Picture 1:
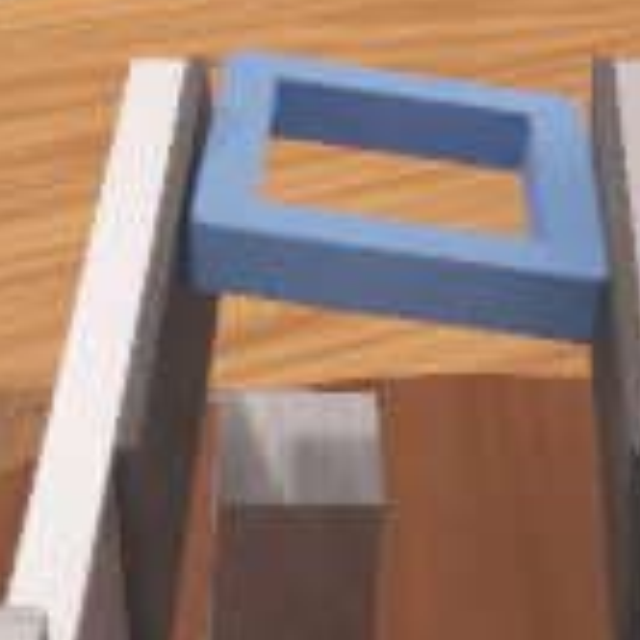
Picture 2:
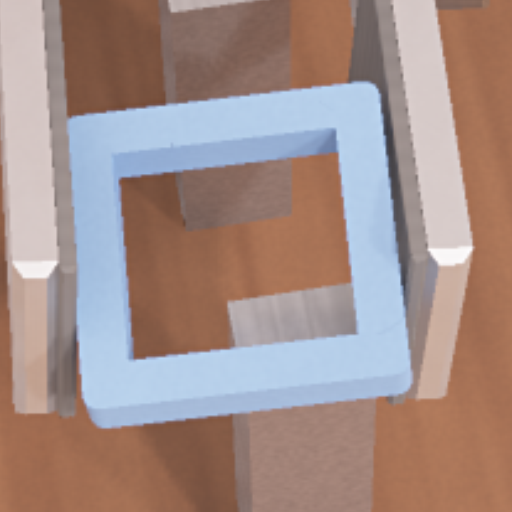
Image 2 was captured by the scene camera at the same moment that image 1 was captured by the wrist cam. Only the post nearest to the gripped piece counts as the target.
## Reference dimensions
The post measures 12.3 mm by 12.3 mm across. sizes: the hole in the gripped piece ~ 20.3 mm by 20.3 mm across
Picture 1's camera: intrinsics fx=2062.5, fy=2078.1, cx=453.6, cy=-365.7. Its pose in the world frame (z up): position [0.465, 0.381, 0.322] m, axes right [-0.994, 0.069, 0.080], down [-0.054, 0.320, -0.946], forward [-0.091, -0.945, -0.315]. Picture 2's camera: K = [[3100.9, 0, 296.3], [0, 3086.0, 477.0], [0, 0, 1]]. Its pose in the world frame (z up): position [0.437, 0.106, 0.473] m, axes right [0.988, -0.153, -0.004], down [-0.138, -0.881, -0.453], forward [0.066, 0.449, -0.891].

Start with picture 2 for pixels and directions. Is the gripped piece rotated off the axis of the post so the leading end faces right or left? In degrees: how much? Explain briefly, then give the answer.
Leading end at (238, 265)
10 mm back along its center line: (227, 219)
If it were straight, that would be at (236, 207)
The difference has a component of 8.8 px left
At about 11.47 px/mm, that's 8.8 / 11.47 = 0.8 mm
Its back end leans asin(0.8 / 10) = 5° that way, so its leading end points right
=> 5 degrees right
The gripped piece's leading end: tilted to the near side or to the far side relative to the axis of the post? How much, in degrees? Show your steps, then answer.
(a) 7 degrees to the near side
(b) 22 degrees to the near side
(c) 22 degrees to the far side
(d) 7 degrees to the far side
Leading end at (238, 265)
10 mm back along its center line: (227, 219)
If it were straight, that would be at (236, 207)
The difference has a component of 11.6 px to the near side
At about 9.73 px/mm, that's 11.6 / 9.73 = 1.2 mm
Its back end leans asin(1.2 / 10) = 7° that way, so its leading end points to the far side
=> d
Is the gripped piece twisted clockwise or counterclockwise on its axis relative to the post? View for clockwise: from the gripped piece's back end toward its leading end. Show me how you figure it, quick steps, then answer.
Across its leading end, its midline runs from (80, 284) to (396, 247)
Matched to the post, that would run from (82, 296) to (394, 234)
So it's rolled about 5° clockwise
=> Clockwise
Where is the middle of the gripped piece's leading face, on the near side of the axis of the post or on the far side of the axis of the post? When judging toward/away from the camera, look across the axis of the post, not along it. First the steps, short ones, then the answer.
Picture 2: leading end at (238, 265), post at (301, 346)
Picture 1: leading end at (393, 216), post at (298, 445)
Let g be the gap along the axis, d the offset away from picture 2's camera, and s the offset to the right in picture 2
s ≈ -5.7 mm
In picture 2 it looks 7.4 mm out along the axis: 0.49 g + 0.87 d + 0.02 s = 7.4
In picture 1 it looks 16.0 mm out along the axis: 0.77 g - 0.64 d + 0.05 s = 16.0
Solving: g = 19.3 mm, d = -2.2 mm
=> Near side
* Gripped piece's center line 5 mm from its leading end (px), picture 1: (403, 154)
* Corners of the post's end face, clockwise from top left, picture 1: (218, 390), (375, 391), (384, 503), (216, 504)
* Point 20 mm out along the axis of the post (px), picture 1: (314, 219)
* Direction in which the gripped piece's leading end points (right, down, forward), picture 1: [-0.16, 0.97, 0.20]
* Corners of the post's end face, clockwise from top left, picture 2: (227, 302), (352, 282), (376, 392), (248, 412)
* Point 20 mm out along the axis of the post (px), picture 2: (300, 238)
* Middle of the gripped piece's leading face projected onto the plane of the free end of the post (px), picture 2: (242, 369)
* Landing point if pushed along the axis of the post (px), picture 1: (375, 432)
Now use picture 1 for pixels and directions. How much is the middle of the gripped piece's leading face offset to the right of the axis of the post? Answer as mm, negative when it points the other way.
5.8
